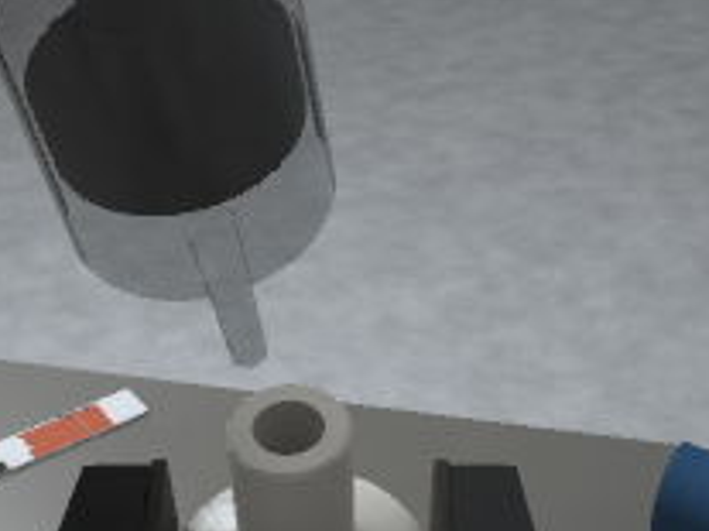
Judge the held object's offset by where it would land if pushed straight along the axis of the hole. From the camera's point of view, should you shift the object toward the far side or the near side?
The far side

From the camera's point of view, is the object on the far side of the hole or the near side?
The near side

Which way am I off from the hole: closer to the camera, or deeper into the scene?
Closer to the camera.

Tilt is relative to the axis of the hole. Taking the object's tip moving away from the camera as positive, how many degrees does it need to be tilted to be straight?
-8°

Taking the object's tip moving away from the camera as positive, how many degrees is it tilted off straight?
8°

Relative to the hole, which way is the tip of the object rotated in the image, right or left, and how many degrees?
Right, 7 degrees

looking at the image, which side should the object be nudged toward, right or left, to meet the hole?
right
